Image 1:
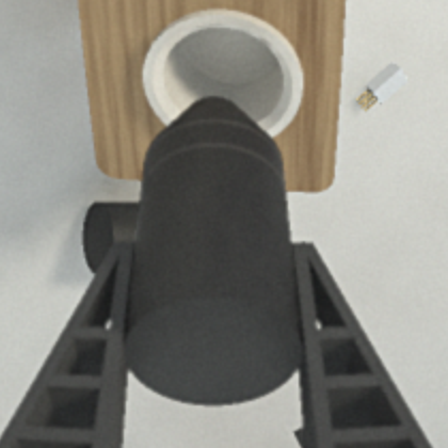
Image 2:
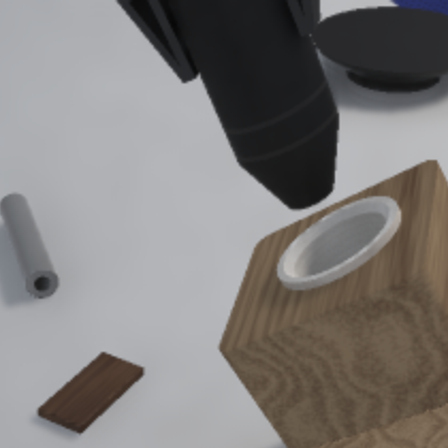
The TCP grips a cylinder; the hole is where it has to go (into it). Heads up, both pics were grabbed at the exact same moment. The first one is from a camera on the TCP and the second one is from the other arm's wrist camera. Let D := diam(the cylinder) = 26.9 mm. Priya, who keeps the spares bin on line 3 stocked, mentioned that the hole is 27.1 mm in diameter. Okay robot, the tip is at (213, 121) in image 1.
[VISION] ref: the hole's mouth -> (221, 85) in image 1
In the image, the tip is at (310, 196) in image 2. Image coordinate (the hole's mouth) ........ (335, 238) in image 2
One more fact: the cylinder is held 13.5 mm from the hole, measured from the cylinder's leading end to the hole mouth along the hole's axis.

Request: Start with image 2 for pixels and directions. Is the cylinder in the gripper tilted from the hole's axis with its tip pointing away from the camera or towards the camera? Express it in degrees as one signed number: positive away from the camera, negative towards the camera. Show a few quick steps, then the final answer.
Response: If it were straight, the cylinder would be seen about 70° from end-on
It's seen about 68° from end-on
Its tail end leans 70 - 68 = 2° towards the camera, so its tip points away from the camera
Final answer: 2
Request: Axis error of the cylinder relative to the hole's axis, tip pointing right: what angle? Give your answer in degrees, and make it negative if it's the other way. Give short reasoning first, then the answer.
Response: Tip at (310, 196)
30 mm back along its center line: (266, 84)
If it were straight, that would be at (251, 91)
The difference has a component of 16.9 px right
At about 4.35 px/mm, that's 16.9 / 4.35 = 3.9 mm
Its tail end leans asin(3.9 / 30) = 7° that way, so its tip points left
Final answer: -7
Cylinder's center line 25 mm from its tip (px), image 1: (213, 200)
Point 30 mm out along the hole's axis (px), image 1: (201, 171)
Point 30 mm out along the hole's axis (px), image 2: (279, 140)
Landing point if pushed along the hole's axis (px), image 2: (335, 239)
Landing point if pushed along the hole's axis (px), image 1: (221, 85)
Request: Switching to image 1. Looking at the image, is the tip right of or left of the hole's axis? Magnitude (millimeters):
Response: 0.0 mm
